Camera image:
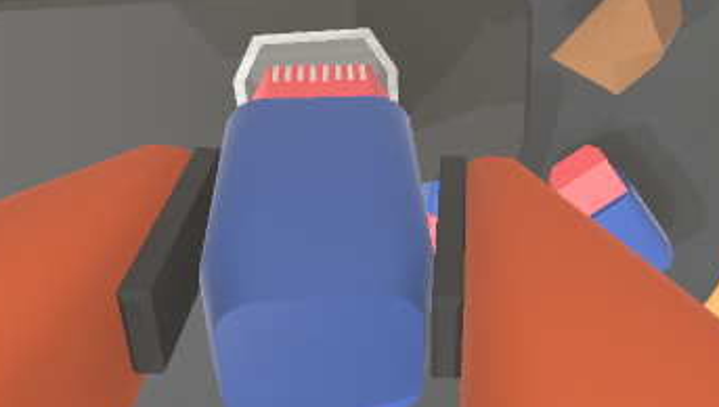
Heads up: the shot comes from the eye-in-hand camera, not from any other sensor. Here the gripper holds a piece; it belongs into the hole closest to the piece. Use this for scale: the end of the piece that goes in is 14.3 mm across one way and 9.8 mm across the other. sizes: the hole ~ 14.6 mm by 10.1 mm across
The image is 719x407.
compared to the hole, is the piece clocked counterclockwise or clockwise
clockwise
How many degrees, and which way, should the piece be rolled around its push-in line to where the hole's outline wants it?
2° counterclockwise.
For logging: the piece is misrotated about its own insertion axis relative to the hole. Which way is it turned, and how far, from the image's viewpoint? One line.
clockwise 2 degrees
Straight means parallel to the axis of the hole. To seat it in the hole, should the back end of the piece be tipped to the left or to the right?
right
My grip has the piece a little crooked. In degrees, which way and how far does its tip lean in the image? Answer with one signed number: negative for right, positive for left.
-3°
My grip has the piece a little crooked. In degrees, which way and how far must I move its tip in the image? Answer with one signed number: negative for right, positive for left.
3°
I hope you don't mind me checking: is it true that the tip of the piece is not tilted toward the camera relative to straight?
Yes
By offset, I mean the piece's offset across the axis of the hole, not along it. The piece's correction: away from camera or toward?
Toward the camera.
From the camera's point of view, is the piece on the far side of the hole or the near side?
The far side
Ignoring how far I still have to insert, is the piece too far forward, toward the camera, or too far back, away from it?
It's too far back.
